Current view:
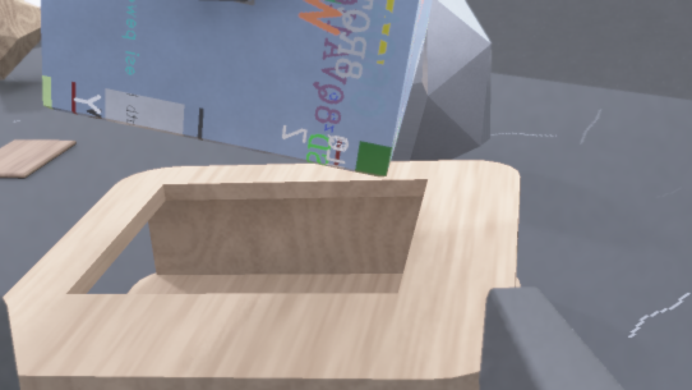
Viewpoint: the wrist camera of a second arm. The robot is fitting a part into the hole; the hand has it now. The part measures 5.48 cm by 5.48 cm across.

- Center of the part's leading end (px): (253, 74)
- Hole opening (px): (264, 231)
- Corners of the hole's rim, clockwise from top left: (163, 184), (428, 179), (397, 293), (65, 294)
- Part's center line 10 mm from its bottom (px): (258, 19)
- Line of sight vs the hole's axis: 69.5°
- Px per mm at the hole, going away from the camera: 1.9
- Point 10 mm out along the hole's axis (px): (258, 179)
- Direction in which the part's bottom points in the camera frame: [-0.14, 0.78, 0.61]
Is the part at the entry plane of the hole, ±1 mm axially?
No
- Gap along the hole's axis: 28.4 mm
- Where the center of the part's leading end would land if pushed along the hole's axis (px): (269, 227)
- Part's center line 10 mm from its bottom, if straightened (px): (246, 15)
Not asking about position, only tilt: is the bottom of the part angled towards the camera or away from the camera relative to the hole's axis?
Away
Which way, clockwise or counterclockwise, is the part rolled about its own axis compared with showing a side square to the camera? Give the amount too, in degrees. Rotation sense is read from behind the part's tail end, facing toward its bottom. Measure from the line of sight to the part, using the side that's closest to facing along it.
Clockwise, 10.7°
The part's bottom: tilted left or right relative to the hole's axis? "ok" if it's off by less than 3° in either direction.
Left
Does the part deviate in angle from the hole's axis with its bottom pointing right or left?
Left
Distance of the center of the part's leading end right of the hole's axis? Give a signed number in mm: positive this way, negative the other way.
+1.1
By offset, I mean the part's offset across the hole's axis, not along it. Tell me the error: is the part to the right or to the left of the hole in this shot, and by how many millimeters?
To the right, 1.1 millimeters
